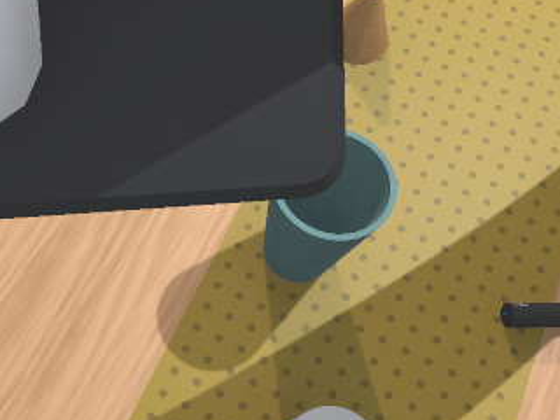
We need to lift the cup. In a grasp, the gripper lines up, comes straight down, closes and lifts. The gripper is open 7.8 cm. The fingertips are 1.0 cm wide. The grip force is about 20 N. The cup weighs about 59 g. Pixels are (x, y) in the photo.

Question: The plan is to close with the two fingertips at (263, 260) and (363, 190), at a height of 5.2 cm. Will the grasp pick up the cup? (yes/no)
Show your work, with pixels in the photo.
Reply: Way in: clear.
The fingers overlap it by 5.1 cm from their tips.
Width at the pads: 6.1 cm
Once gripped, the pads press on it head-on.
Weight: about 59 g
Center of mass: (313, 220), 0.3 cm horizontally from the middle of where it's gripped
The pads can hold that.
Answer: yes
